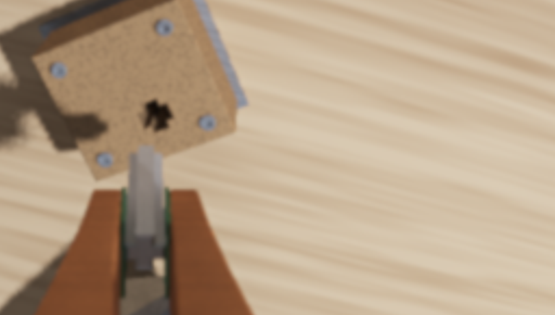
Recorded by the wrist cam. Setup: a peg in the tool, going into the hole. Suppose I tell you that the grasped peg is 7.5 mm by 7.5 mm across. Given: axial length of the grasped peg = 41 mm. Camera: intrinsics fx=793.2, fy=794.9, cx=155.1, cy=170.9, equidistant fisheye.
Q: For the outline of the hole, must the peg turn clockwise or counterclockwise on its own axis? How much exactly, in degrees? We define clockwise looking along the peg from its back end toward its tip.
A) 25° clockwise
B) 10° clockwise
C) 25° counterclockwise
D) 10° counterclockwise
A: C
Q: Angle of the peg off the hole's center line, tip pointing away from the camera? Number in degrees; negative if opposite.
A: +4
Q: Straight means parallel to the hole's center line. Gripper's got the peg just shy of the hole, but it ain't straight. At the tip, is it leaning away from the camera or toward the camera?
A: Away
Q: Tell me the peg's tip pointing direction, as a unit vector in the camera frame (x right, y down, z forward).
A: [-0.01, -0.43, 0.90]
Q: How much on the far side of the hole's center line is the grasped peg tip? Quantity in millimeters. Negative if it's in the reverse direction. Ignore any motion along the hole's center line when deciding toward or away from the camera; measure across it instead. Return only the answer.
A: +0.7
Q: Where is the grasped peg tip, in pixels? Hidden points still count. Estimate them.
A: (145, 159)
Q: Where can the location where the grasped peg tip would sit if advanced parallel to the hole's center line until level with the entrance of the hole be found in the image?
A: (156, 119)
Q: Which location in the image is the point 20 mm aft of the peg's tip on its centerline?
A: (145, 199)
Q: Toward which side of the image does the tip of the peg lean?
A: Left
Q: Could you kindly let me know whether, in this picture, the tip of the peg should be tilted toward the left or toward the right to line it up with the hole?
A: The tip should be tilted toward the right.
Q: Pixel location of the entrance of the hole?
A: (154, 116)
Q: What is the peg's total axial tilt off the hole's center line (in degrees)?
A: 7
